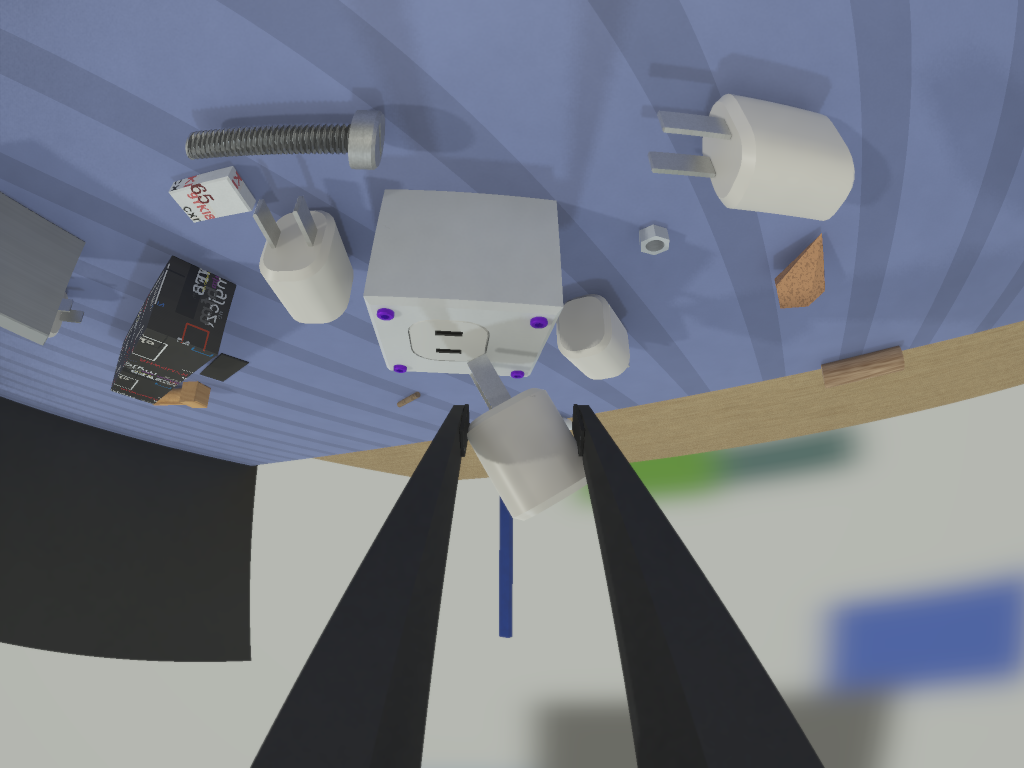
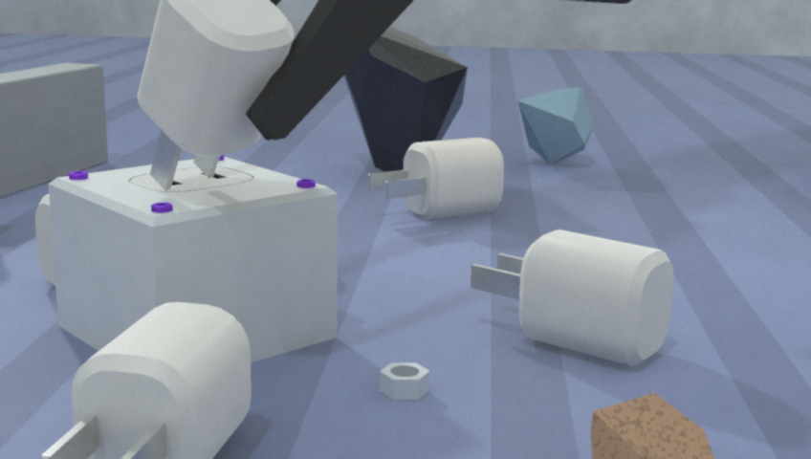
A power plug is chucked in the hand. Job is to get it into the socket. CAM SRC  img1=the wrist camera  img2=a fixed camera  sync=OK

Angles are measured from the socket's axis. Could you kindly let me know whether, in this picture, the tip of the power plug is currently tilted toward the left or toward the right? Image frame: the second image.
The tip is tilted toward the left.

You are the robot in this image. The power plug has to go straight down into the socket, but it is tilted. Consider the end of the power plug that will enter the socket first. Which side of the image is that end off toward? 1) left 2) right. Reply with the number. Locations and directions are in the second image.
1

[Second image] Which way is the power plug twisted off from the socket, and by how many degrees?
Counterclockwise, 8°

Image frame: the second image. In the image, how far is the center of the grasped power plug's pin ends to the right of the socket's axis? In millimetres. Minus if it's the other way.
-2.5

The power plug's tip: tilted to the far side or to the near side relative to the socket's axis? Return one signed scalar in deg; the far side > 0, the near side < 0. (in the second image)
27

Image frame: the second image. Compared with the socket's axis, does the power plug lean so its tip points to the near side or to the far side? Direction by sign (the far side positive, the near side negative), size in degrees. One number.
27

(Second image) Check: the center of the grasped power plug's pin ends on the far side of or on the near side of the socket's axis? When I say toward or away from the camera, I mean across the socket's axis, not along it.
near side

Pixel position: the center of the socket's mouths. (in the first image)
[448, 342]

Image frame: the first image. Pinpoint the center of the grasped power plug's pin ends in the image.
[476, 364]

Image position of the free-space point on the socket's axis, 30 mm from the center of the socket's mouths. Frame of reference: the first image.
[443, 441]

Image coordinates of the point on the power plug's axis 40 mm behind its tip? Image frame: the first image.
[541, 476]

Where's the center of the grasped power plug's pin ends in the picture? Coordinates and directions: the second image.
[181, 176]

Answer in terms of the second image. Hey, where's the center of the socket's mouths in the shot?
[192, 178]

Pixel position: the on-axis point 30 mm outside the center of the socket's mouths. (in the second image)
[188, 57]

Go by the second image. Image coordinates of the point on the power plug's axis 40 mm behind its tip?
[222, 36]

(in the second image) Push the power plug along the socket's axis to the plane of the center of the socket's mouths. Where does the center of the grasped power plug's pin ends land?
[182, 189]

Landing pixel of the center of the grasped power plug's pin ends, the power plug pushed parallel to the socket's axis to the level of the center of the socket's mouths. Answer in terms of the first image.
[477, 354]

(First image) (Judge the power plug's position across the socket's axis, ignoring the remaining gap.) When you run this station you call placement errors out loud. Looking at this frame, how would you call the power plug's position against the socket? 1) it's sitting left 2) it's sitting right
2

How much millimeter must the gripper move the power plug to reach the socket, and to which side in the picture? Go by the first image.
9.0 mm to the left
